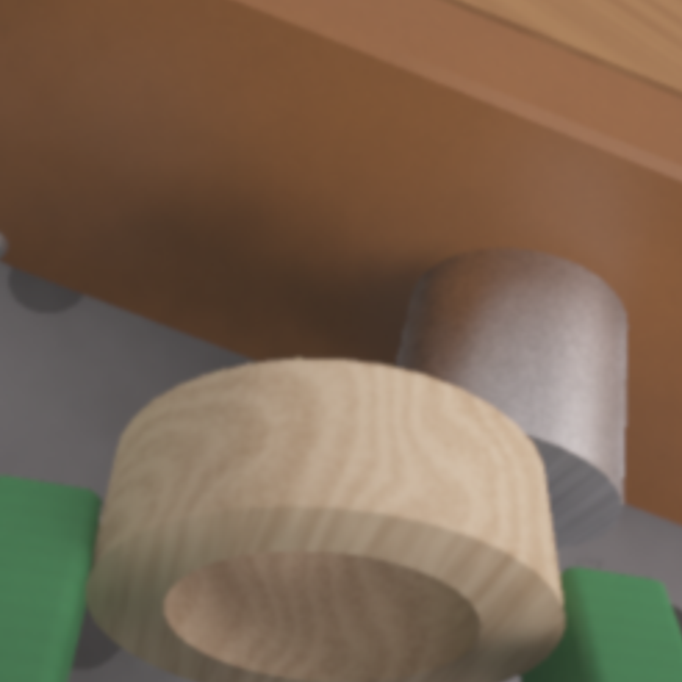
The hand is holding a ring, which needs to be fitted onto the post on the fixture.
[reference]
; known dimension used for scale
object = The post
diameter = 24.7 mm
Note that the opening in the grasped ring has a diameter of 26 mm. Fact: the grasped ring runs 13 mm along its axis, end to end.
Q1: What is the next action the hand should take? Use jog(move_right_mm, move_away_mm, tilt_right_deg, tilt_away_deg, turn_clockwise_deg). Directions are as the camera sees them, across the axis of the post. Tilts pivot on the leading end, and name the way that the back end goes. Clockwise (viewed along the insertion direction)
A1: jog(15.6, 8.8, -11, 4, 0)
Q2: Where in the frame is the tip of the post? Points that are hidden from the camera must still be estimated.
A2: (493, 491)
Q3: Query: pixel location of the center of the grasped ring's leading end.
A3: (326, 486)
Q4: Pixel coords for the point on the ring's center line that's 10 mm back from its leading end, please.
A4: (322, 593)
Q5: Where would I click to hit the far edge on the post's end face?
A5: (476, 541)
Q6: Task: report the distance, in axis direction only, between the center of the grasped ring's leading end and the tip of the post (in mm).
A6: 7.9
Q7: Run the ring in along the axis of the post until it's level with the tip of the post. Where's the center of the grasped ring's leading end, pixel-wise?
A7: (345, 413)
